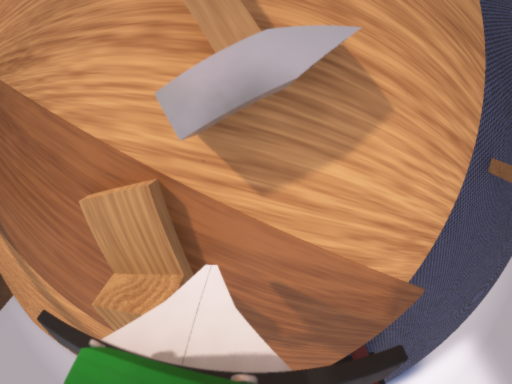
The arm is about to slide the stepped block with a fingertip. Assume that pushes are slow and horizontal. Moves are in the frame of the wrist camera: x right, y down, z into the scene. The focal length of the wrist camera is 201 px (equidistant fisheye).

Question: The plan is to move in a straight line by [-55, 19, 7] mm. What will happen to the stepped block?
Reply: It slides along with almost no turn.

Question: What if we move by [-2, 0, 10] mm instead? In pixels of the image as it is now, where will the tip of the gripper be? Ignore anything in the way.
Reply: [212, 260]
